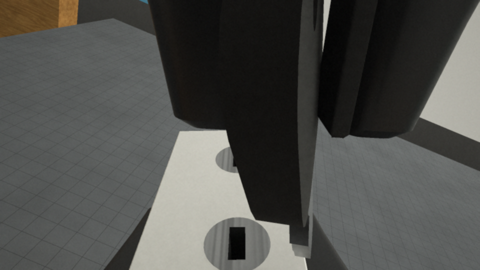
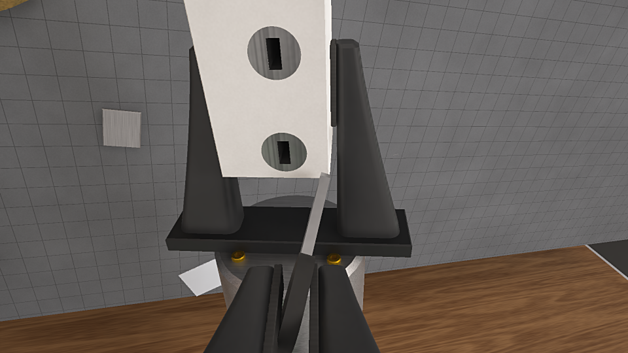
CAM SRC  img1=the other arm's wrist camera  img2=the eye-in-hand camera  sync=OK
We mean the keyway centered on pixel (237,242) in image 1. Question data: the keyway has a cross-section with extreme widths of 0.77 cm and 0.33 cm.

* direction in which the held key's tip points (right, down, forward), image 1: [0.18, 0.67, 0.72]
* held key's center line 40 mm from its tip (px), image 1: (290, 46)
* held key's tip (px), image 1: (303, 251)
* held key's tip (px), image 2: (325, 175)
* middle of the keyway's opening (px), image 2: (284, 152)
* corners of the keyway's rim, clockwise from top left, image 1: (229, 227), (245, 227), (245, 259), (227, 260)
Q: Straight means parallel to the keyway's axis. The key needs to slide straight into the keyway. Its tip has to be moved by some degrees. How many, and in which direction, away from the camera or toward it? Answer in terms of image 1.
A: 17 degrees, toward the camera.
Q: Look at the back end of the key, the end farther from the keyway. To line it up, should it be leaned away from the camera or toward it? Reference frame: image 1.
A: Away
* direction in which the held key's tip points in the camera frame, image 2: [0.21, -0.78, 0.59]
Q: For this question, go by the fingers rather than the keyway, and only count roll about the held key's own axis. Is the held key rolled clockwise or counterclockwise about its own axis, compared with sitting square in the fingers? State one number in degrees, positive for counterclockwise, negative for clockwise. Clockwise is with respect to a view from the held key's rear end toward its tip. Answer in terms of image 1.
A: -12
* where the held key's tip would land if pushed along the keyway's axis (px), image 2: (325, 167)
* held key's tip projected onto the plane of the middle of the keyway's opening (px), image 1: (301, 265)
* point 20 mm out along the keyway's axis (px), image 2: (272, 197)
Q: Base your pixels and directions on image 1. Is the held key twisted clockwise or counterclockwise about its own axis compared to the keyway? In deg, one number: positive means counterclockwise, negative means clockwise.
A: -15
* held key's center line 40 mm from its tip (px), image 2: (289, 318)
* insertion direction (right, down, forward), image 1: [0.03, 0.85, 0.52]
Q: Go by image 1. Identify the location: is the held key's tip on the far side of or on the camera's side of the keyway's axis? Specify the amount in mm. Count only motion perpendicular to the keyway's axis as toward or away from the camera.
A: camera's side, 3.8 mm
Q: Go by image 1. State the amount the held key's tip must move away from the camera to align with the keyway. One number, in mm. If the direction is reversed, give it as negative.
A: 3.8
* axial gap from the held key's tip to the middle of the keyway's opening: 3.9 mm
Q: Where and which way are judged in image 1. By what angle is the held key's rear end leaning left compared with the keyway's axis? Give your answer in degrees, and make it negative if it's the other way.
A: 7
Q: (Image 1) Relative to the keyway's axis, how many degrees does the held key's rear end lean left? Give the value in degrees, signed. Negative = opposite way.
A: 7
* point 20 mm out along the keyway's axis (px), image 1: (233, 159)
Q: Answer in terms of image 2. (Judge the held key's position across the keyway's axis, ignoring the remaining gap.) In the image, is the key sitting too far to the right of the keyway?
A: Yes
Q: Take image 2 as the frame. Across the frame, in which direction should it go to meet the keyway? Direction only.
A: left
